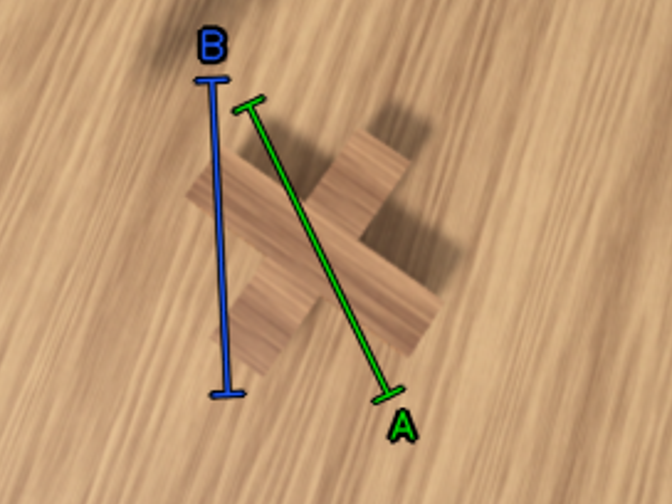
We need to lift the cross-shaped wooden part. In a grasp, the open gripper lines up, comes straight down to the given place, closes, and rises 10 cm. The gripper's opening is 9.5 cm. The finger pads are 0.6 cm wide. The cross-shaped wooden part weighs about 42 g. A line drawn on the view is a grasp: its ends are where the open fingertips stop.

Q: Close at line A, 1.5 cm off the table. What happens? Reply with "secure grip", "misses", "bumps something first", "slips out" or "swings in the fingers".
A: secure grip
